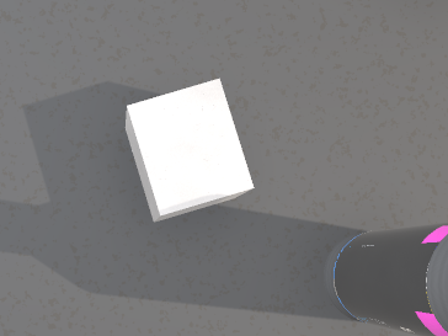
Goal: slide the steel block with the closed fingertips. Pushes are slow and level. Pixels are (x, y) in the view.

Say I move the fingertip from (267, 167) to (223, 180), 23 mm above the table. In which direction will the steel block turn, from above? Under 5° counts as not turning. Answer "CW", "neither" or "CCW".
CW
